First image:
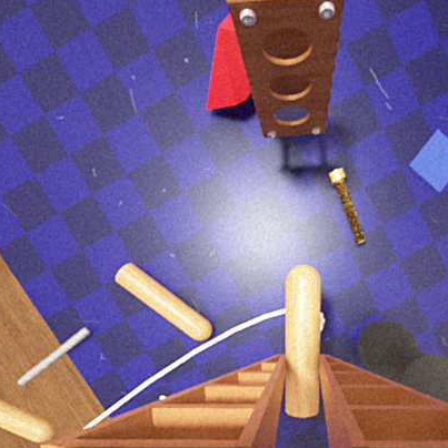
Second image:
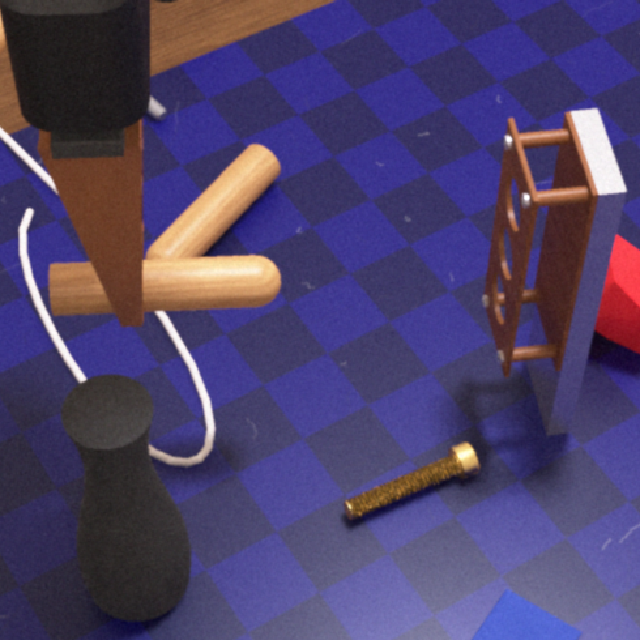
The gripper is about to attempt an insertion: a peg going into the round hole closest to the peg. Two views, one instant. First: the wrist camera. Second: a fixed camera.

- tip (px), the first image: [303, 265]
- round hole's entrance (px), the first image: [289, 88]
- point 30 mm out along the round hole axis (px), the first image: [295, 160]
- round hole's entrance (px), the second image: [505, 252]
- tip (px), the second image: [280, 280]
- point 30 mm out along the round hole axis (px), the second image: [418, 262]
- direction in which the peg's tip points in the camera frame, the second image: [1.00, -0.05, 0.08]
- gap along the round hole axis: 7.70 cm
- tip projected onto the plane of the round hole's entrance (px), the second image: [504, 254]
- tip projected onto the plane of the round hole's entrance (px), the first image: [289, 90]

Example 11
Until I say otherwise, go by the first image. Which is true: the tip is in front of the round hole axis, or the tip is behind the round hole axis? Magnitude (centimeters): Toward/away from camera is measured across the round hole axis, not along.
0.18 cm behind

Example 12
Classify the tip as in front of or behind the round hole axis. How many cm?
0.18 cm behind

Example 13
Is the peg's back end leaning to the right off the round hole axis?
no

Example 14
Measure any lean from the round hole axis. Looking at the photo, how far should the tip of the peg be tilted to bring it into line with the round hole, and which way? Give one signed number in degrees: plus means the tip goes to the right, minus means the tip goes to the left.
-5°
